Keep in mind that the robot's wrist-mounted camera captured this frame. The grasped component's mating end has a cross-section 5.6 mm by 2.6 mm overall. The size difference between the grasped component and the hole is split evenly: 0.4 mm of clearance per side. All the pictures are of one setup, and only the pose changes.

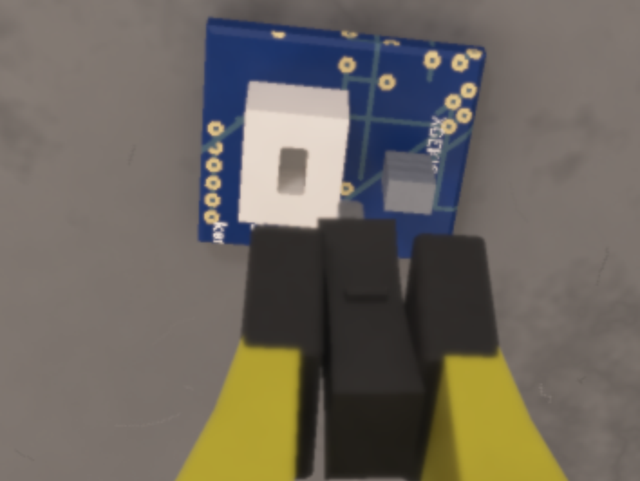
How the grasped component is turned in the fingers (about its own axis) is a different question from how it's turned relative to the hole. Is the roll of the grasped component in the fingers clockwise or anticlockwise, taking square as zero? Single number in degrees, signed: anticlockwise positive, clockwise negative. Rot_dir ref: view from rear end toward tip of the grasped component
0
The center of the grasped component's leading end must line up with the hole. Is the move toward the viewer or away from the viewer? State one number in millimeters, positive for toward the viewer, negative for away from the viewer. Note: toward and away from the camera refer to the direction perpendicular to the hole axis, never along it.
-5.7
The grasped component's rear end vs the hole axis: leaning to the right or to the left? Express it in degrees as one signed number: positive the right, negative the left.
3
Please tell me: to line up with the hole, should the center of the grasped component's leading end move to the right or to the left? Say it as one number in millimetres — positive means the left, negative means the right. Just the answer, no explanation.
6.0
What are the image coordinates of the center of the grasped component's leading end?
(347, 215)
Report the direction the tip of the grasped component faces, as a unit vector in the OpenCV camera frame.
[-0.11, -0.67, 0.74]

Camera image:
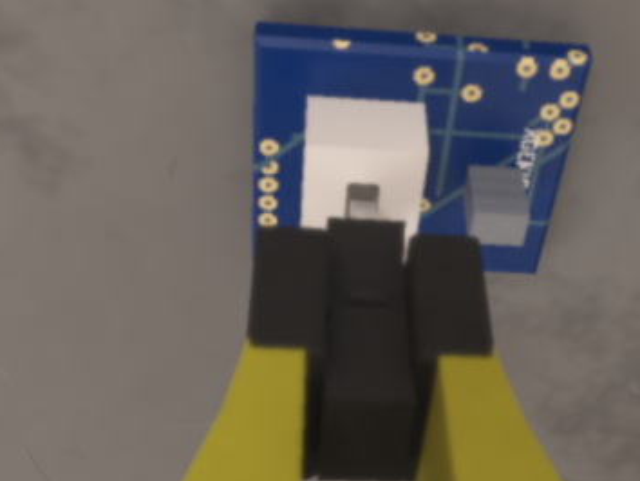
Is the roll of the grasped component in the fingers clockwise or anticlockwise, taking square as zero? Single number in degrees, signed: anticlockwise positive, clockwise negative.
0
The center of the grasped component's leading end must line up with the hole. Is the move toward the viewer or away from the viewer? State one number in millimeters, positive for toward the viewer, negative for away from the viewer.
0.3
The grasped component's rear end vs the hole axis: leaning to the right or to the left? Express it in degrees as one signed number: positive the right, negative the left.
0
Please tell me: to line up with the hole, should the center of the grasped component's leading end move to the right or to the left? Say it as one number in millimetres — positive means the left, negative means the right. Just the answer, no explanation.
0.0
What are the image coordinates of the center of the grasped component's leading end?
(361, 212)
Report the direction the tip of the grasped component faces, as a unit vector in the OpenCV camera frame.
[-0.04, -0.69, 0.72]

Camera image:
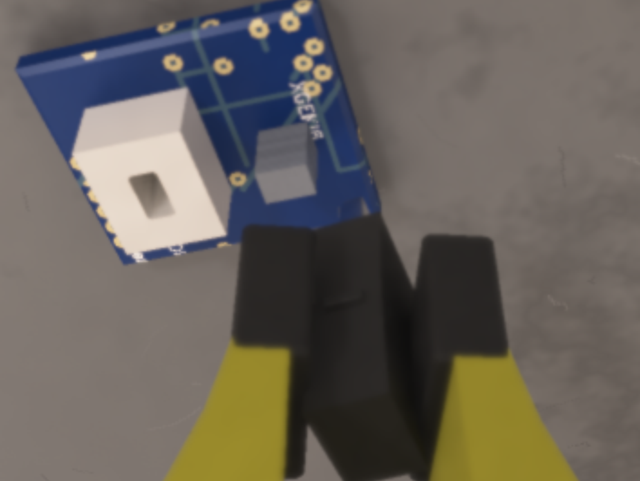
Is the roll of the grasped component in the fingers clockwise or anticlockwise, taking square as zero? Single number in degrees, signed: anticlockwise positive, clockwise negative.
23
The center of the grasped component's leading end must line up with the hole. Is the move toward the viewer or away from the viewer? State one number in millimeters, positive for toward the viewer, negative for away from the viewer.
-8.3
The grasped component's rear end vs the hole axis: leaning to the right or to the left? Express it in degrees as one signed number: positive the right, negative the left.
0
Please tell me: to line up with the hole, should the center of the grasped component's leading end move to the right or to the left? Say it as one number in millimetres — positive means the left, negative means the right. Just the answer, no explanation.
21.8
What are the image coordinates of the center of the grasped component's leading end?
(359, 212)
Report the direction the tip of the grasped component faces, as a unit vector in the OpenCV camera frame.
[-0.05, -0.69, 0.72]

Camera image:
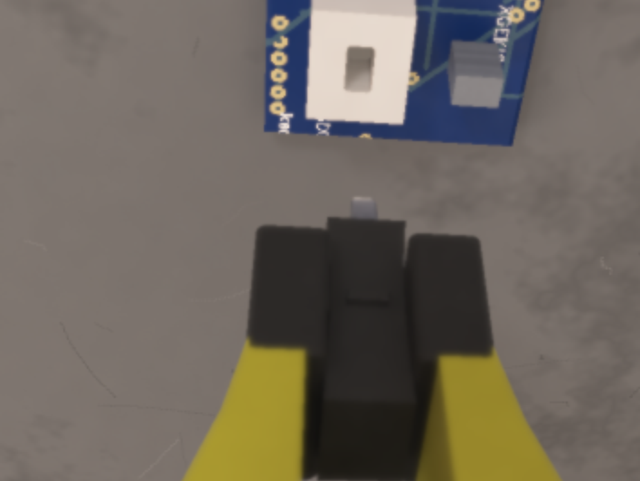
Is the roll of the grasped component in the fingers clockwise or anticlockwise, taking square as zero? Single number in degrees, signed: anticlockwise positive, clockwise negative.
0
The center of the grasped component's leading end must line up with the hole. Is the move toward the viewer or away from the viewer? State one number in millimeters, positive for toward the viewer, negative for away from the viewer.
0.0
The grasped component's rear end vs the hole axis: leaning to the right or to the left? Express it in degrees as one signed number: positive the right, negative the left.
0
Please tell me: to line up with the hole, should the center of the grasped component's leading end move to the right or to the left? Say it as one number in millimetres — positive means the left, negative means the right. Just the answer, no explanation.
0.0
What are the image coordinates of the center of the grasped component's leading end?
(361, 212)
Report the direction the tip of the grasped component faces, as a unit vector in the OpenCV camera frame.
[-0.04, -0.69, 0.72]

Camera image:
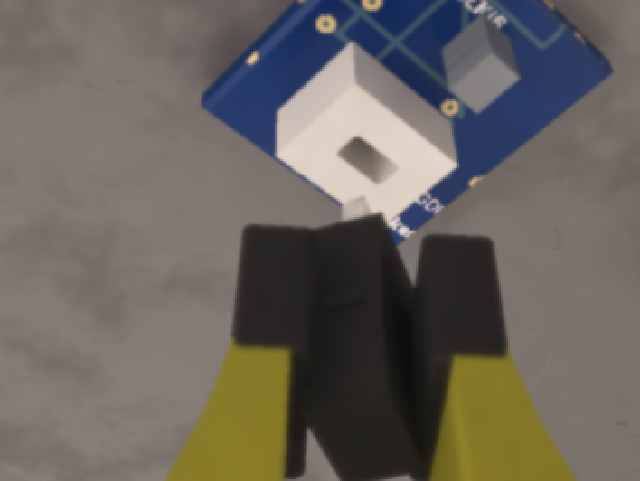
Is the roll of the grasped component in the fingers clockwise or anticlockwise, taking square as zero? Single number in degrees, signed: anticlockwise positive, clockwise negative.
23
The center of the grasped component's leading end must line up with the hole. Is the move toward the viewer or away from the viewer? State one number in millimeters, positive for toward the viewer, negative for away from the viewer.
1.5
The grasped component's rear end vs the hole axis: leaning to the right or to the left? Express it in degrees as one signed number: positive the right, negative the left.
-2
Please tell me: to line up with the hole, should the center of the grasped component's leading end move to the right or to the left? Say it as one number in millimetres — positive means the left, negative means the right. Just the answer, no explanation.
-1.0
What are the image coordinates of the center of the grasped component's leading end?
(362, 212)
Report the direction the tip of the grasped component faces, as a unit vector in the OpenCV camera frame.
[-0.04, -0.69, 0.72]

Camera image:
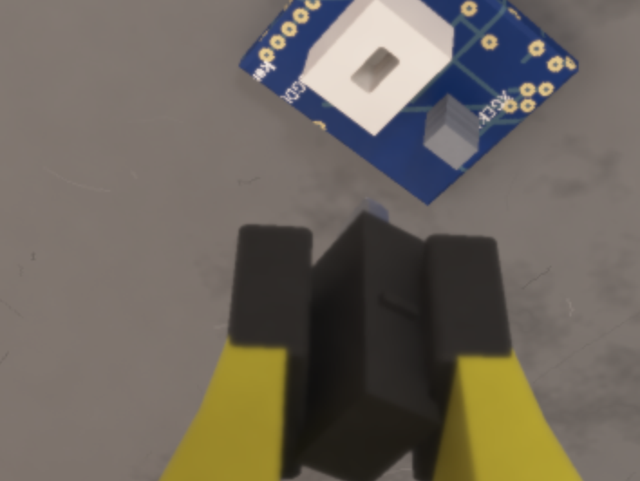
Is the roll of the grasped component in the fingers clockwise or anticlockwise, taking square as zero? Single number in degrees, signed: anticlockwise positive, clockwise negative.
-30
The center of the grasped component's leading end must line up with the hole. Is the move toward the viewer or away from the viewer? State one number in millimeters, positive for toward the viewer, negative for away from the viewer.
-1.3
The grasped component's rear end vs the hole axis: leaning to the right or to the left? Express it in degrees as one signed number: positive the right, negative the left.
7
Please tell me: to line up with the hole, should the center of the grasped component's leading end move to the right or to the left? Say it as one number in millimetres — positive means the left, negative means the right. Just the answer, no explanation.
1.6
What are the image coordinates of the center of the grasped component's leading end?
(362, 212)
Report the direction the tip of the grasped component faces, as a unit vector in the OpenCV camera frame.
[-0.04, -0.69, 0.72]

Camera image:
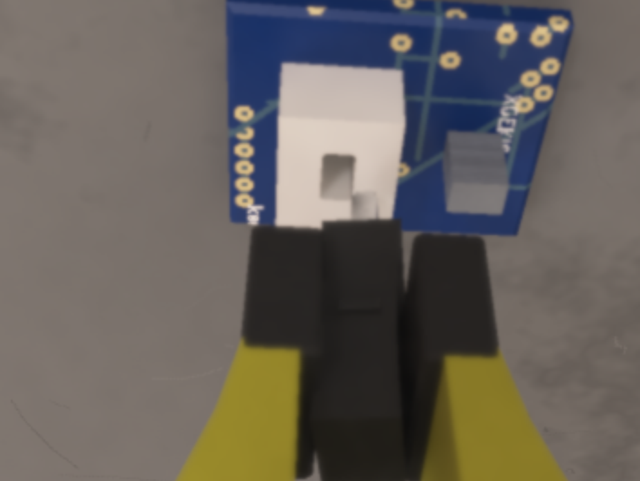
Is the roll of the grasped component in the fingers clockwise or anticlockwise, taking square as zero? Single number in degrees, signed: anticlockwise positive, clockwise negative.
8
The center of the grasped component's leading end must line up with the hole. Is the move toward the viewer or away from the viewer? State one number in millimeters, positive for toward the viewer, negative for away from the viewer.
2.3
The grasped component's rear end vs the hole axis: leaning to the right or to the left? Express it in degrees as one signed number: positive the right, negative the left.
-2
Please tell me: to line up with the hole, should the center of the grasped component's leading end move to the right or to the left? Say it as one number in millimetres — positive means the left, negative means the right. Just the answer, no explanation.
2.9
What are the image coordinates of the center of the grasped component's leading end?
(366, 205)
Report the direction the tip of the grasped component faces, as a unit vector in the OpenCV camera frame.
[0.00, -0.76, 0.65]

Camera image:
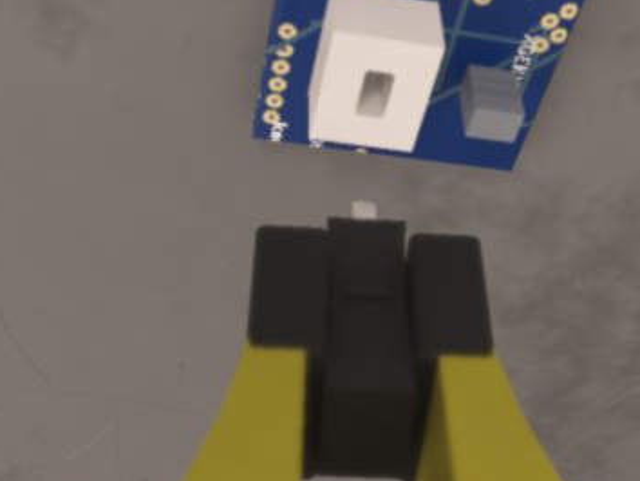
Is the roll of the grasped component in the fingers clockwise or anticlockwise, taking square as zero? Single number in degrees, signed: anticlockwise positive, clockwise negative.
0
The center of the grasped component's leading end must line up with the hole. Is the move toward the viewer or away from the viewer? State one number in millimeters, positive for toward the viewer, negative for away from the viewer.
2.6
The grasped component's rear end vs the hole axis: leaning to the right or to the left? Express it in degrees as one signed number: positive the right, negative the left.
-1
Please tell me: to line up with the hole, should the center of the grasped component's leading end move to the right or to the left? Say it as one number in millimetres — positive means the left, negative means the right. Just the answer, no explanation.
-2.2
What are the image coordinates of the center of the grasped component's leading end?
(361, 217)
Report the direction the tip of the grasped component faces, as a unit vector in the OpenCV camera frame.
[-0.04, -0.65, 0.76]
